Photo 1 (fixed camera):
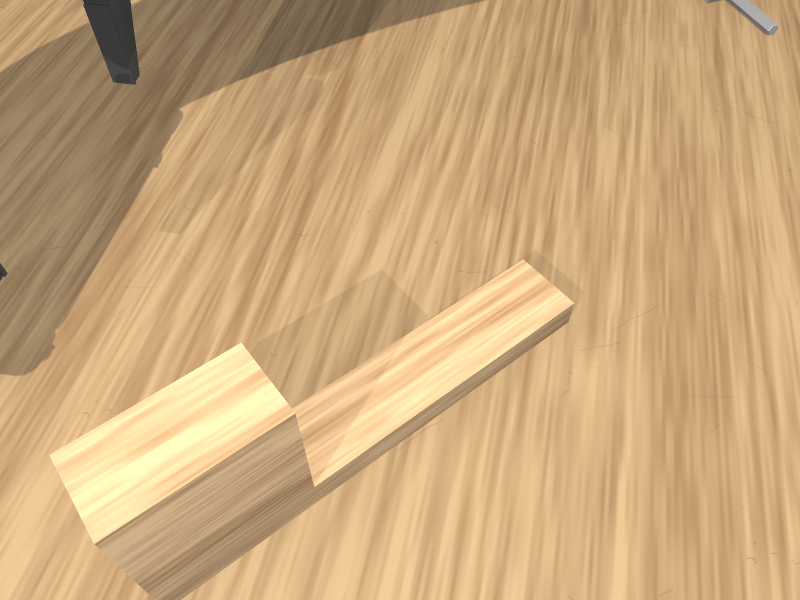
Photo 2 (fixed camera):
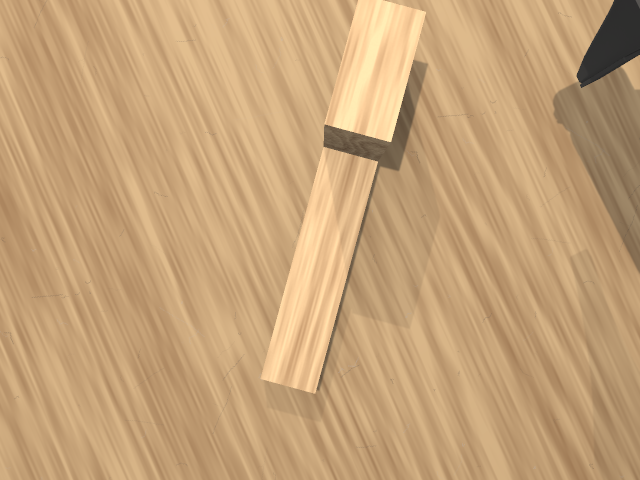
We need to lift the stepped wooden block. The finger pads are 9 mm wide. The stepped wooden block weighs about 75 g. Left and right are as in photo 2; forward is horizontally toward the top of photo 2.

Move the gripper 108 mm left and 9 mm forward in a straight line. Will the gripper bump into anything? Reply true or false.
true
